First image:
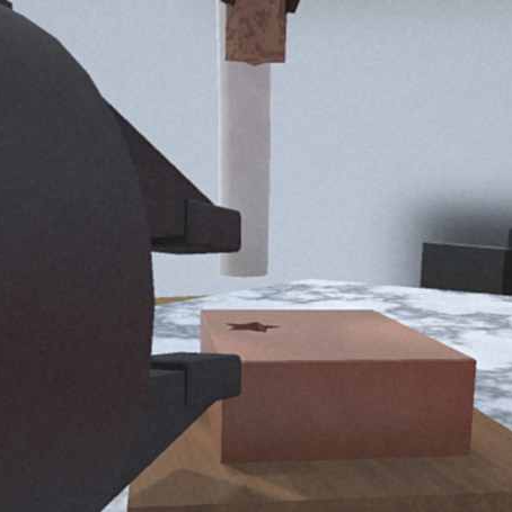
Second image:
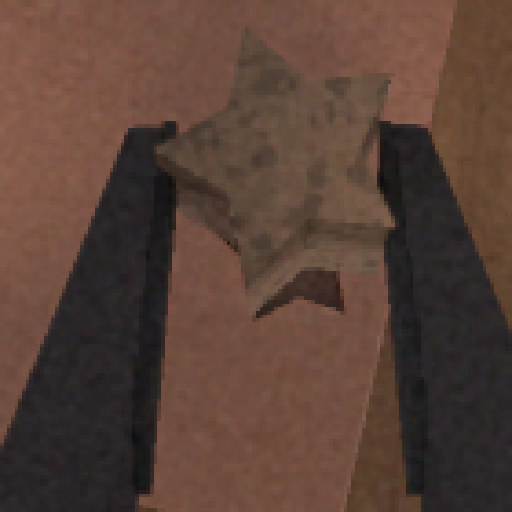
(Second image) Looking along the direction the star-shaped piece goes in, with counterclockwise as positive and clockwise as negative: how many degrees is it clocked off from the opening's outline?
13°

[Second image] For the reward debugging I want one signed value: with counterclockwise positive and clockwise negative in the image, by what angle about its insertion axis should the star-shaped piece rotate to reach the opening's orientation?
-13°

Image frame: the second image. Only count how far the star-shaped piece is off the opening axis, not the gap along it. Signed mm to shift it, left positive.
-1.4 mm

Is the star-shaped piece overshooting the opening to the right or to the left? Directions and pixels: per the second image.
left

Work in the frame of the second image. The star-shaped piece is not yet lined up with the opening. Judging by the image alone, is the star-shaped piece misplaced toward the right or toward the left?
Toward the left

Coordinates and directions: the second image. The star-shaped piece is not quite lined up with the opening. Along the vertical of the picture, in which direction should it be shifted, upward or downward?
Upward

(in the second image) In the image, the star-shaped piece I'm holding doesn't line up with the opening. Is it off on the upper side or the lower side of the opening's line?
lower

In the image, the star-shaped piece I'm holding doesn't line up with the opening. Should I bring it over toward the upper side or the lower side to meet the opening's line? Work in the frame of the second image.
upper
